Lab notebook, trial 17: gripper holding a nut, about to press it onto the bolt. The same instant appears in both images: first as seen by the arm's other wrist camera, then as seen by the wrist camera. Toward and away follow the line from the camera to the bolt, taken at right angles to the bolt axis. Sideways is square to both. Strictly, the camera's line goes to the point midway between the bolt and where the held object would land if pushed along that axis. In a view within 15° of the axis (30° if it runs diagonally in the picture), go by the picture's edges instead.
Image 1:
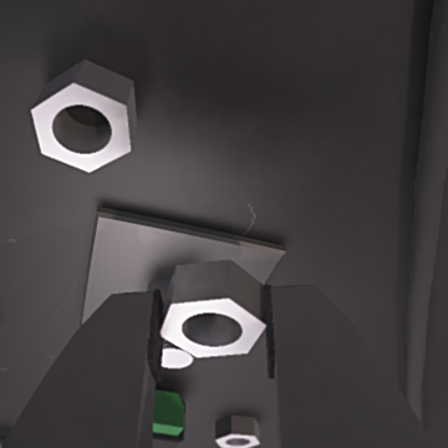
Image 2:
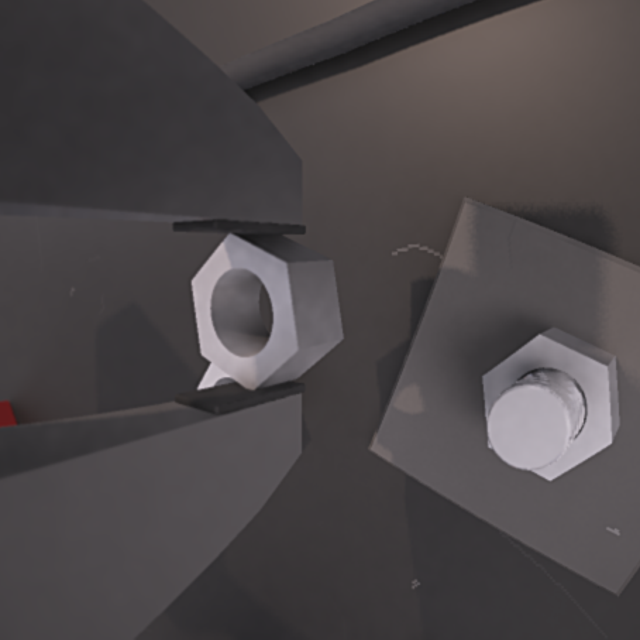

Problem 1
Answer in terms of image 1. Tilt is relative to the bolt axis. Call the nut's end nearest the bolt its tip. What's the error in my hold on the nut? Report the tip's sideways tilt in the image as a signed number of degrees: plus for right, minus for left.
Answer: 3°
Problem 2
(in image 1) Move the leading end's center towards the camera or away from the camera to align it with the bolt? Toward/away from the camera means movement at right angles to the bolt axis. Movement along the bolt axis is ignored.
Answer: Away
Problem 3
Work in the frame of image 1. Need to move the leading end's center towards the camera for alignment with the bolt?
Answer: No
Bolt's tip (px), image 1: (172, 358)
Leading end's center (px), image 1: (214, 290)
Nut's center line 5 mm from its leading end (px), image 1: (212, 313)
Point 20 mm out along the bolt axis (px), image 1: (168, 440)
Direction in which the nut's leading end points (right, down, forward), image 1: [0.03, -0.81, 0.59]
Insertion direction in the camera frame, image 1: [-0.01, -0.82, 0.57]
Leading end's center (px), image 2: (288, 305)
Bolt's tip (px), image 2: (526, 429)
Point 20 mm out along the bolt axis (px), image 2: (455, 495)
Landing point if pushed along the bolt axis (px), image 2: (304, 304)
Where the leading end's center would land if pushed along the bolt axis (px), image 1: (214, 276)
